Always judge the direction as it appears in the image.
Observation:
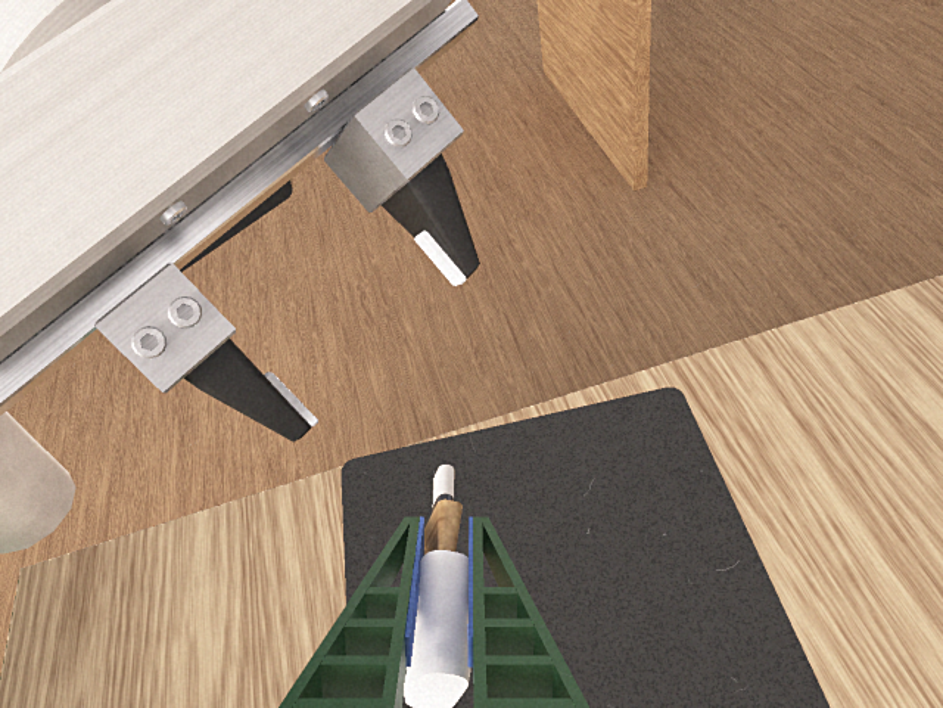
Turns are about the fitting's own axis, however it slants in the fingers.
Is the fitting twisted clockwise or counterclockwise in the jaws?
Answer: clockwise
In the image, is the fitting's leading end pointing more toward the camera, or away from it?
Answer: away
